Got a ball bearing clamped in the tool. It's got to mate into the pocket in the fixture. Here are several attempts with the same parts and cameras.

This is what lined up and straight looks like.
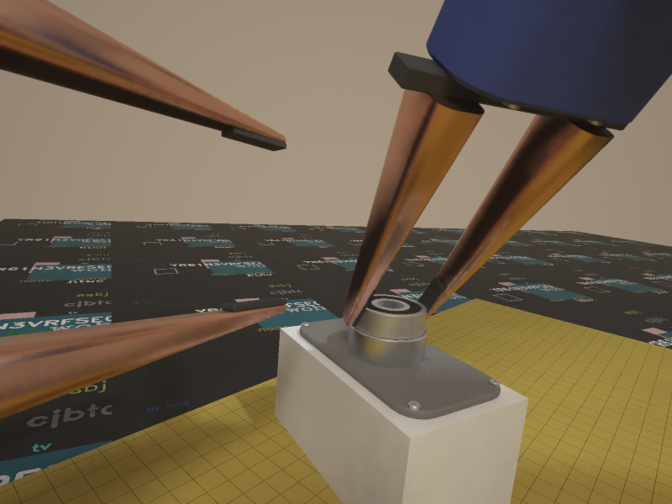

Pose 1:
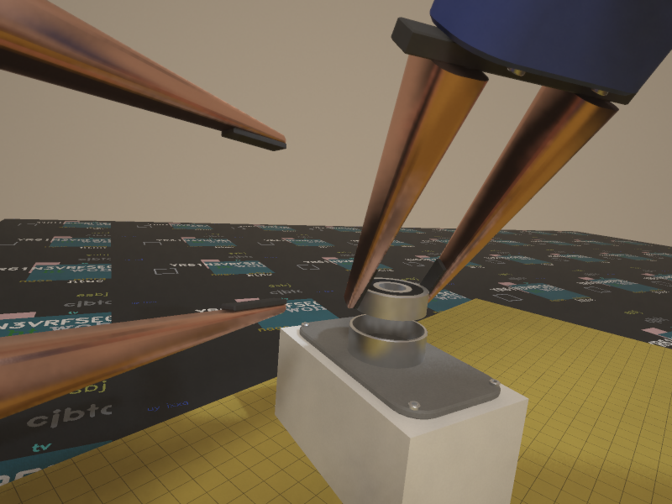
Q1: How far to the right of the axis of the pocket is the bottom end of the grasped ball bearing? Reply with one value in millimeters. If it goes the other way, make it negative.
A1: -0.1

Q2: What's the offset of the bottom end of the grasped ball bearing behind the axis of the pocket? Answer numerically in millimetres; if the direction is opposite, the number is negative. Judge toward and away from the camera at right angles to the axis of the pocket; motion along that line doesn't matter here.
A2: 0.2

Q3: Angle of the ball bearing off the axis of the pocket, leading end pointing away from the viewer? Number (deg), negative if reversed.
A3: 0
